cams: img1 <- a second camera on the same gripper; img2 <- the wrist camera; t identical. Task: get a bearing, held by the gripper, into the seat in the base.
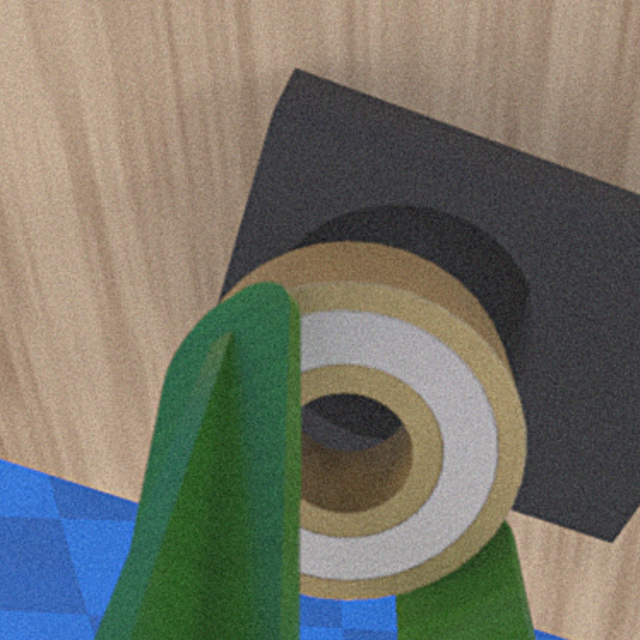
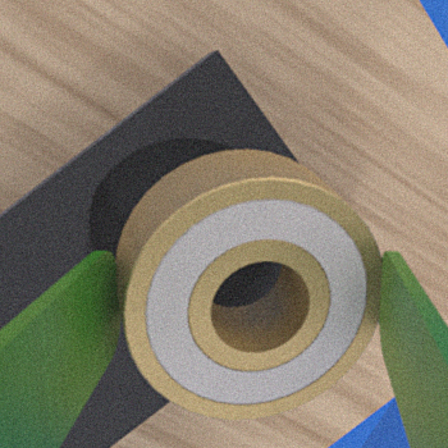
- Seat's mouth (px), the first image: [398, 332]
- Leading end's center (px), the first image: [349, 397]
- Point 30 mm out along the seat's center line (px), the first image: [386, 436]
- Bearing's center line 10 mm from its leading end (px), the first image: [347, 428]
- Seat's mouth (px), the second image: [188, 240]
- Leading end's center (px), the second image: [238, 266]
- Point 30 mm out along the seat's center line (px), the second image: [196, 276]
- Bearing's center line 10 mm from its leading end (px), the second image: [250, 288]
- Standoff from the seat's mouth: 29 mm
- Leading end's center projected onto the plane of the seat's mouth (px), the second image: [223, 234]
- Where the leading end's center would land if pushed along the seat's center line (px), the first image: [365, 301]
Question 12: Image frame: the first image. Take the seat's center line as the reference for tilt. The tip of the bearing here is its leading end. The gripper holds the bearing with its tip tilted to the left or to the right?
The tip is tilted to the left.
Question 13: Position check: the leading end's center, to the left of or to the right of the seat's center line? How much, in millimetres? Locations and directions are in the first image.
6 mm left
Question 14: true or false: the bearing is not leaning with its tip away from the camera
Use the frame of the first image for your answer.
false
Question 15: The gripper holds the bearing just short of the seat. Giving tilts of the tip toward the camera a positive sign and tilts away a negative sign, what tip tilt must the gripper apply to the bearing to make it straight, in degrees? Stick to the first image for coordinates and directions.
+10°
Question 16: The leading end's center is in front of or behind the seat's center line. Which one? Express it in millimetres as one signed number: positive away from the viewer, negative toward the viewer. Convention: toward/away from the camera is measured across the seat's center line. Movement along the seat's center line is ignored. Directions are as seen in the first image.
-5
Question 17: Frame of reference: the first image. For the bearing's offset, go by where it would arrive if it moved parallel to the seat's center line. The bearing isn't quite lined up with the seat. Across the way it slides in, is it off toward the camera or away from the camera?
toward
